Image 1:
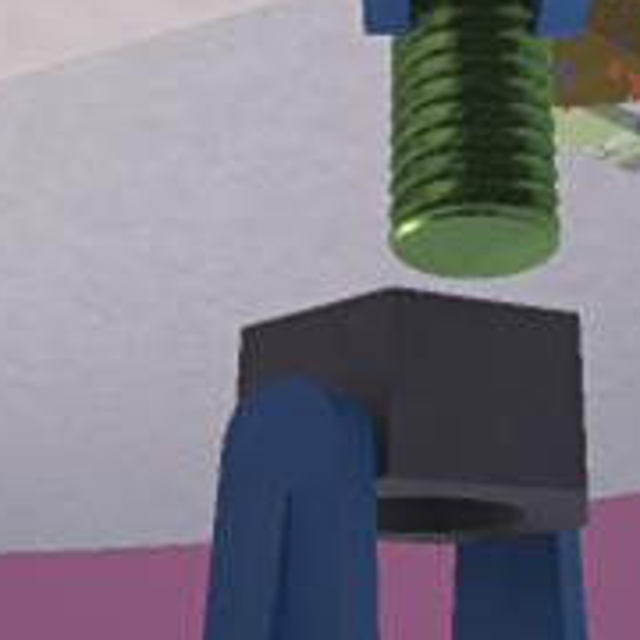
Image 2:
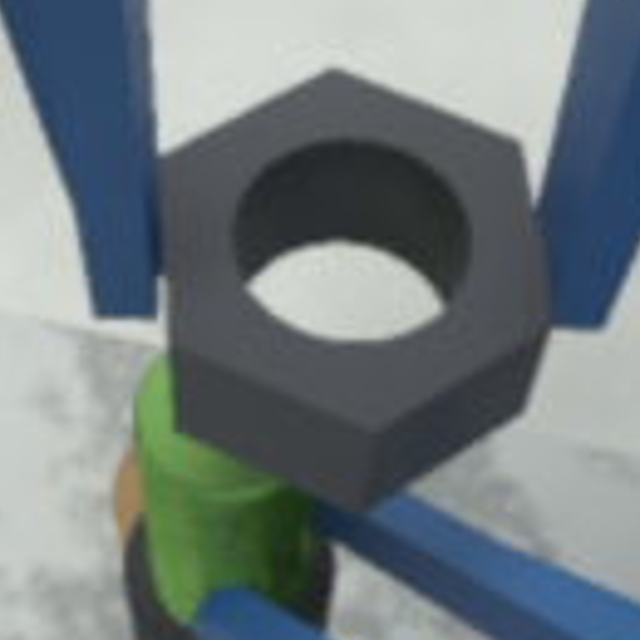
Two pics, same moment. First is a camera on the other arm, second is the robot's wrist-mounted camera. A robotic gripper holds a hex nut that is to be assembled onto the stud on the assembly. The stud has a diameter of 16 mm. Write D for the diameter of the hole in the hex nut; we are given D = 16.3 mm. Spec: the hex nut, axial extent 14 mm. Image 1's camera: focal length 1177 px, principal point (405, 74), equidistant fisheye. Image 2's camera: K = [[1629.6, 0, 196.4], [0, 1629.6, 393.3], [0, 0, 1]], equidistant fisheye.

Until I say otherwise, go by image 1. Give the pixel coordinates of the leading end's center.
(420, 350)
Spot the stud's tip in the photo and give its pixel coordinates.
(475, 249)
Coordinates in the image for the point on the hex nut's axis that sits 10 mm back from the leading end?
(419, 471)
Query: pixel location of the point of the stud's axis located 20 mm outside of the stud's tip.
(478, 468)
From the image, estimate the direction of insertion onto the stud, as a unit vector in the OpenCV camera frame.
[0.01, -0.85, 0.53]
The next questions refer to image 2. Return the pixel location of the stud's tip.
(227, 409)
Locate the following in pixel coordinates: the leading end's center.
(341, 336)
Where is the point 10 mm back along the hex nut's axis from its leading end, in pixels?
(349, 264)
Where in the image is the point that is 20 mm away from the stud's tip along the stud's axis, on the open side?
(226, 279)
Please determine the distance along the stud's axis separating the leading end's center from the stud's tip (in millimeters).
11.8 mm
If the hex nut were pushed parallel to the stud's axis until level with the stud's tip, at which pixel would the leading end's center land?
(333, 408)
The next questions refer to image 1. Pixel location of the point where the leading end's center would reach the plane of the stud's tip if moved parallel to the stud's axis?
(420, 217)
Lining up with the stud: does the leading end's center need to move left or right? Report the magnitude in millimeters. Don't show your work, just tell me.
Right, 4.7 mm
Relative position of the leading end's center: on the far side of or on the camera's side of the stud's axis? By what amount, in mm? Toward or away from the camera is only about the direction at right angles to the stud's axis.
Camera's side, 7.1 mm
